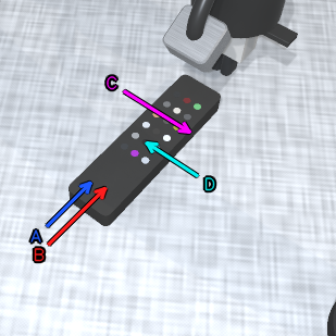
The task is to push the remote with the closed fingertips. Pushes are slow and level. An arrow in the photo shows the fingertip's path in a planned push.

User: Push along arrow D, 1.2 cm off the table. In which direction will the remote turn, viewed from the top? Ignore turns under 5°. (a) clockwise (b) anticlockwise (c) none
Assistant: c
